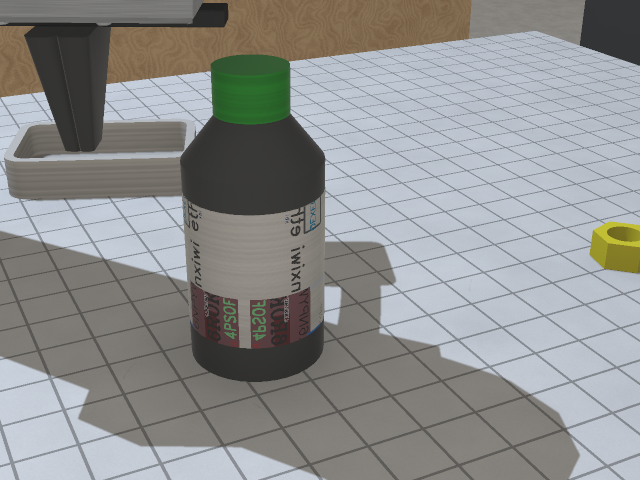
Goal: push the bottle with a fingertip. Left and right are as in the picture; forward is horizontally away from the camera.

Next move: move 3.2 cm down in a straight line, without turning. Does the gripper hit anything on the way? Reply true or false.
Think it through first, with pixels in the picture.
Path of the gripper's tip: (84, 146) to (92, 223)
Height above the table: 8.1 cm to 4.9 cm
After 1.3 cm, the body of the gripper hits the bottle at (227, 57).
Answer: true
